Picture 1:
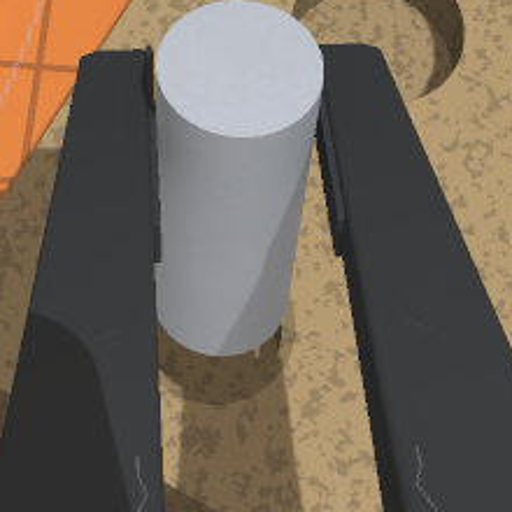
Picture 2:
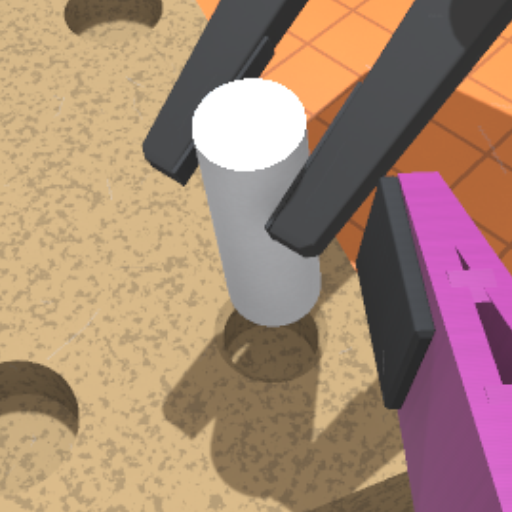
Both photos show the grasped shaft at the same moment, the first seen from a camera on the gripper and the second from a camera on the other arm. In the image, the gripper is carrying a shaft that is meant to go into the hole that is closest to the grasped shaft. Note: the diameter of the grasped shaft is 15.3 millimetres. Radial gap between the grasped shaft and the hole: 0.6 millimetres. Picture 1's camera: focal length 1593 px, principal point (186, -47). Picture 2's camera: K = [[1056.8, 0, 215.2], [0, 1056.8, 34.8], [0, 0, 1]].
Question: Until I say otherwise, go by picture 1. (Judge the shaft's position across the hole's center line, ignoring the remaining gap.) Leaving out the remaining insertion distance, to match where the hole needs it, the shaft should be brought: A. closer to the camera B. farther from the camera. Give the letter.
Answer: B
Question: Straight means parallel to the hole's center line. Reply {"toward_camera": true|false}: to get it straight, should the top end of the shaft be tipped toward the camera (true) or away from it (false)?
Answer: {"toward_camera": true}
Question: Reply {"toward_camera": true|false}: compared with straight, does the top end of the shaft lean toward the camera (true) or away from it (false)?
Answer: {"toward_camera": false}
